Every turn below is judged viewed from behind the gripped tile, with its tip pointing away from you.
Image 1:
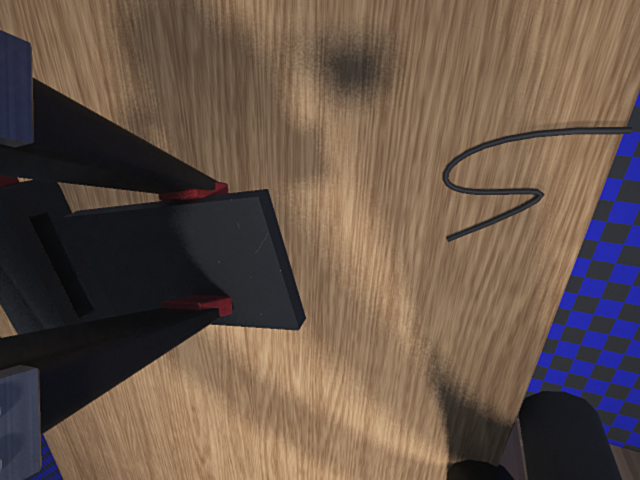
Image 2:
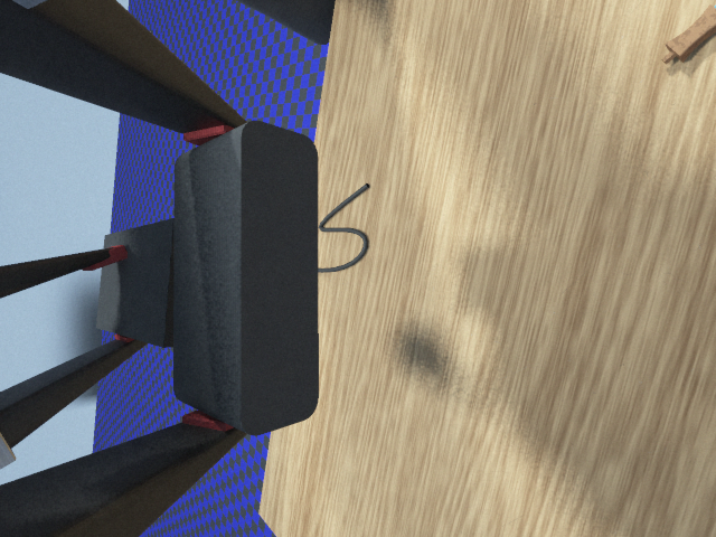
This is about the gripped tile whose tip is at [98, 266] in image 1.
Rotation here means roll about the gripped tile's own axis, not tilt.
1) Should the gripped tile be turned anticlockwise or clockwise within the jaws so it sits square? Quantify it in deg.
Clockwise, 27 degrees

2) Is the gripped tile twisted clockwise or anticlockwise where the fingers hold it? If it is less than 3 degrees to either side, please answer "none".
Anticlockwise
